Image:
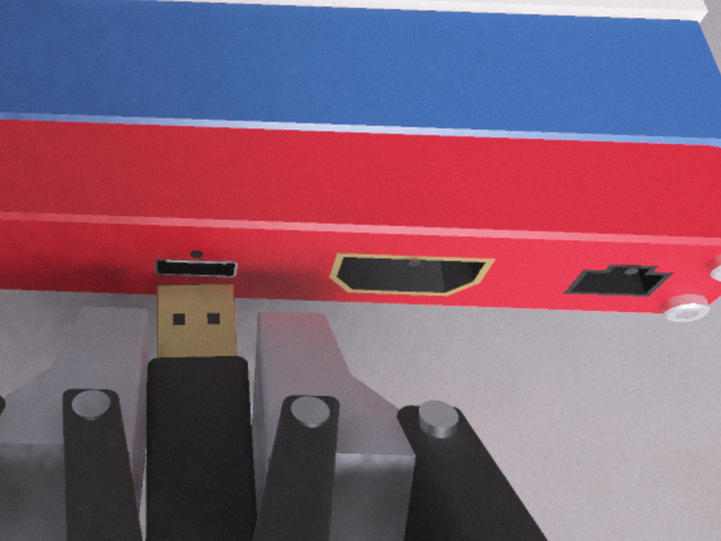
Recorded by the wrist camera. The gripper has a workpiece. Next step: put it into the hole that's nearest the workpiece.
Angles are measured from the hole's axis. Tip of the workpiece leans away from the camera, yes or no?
No
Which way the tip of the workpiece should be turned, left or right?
It should be turned to the right.
